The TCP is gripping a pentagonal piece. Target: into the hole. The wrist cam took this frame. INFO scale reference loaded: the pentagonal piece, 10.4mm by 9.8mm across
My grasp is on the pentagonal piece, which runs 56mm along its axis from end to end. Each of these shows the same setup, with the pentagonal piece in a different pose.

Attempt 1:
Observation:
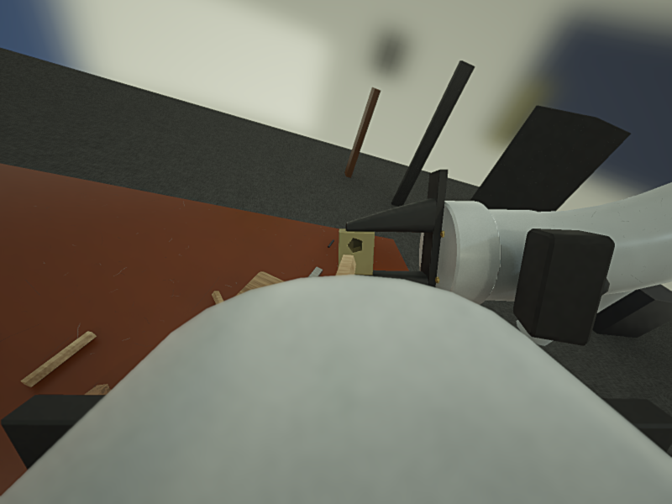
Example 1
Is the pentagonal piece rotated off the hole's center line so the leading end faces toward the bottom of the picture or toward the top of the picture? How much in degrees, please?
up, 4 degrees
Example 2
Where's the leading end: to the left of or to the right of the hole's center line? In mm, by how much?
left, 5.8 mm
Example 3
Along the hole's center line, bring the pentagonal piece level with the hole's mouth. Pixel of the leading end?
(347, 253)
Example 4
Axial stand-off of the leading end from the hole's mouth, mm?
Unclear when looking along the axis: probably 14 to 33 mm. A look from the side would settle it.

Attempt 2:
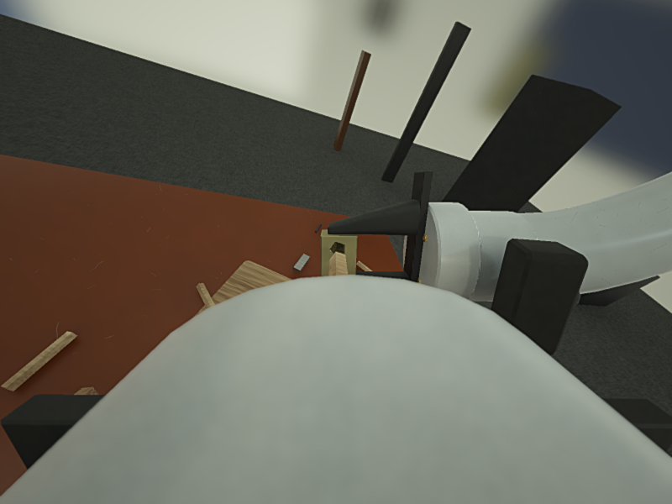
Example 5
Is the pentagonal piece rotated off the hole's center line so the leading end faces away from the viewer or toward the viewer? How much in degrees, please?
0 degrees
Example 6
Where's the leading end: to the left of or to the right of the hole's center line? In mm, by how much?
0.0 mm
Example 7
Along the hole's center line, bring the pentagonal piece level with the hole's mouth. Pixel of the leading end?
(337, 249)
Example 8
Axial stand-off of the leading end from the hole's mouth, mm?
21.2 mm

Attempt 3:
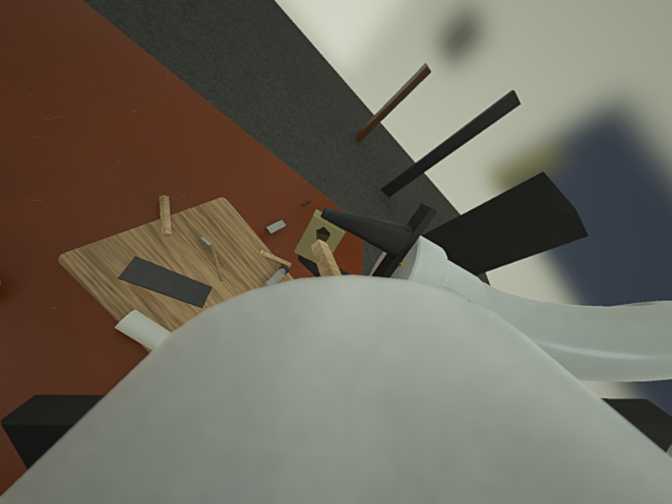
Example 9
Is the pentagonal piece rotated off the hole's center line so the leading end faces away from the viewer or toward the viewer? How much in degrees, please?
toward, 5 degrees
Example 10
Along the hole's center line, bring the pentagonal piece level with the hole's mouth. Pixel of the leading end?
(322, 234)
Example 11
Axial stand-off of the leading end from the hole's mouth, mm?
27.4 mm
